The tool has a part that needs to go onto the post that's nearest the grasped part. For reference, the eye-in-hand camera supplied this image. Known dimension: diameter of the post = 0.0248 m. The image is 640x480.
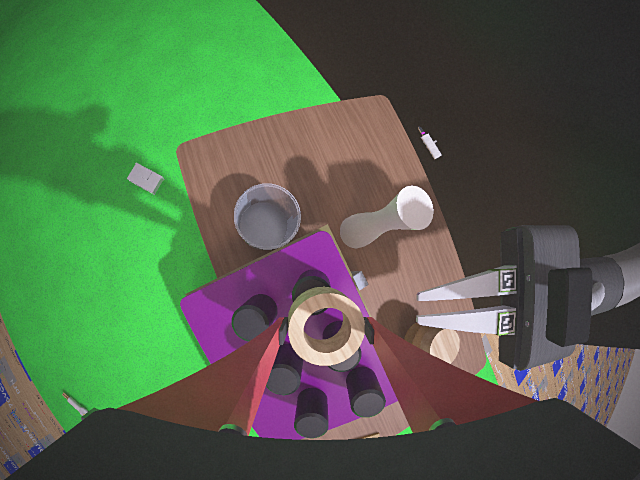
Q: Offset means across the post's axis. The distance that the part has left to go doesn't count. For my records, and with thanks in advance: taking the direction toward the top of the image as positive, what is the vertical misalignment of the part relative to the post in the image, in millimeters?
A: -13.9 mm
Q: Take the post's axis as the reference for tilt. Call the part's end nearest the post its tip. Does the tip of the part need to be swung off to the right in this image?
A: Yes.
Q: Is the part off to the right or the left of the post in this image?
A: The right
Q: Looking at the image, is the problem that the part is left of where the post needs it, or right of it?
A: It's right of it.
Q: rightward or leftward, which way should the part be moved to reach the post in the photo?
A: leftward
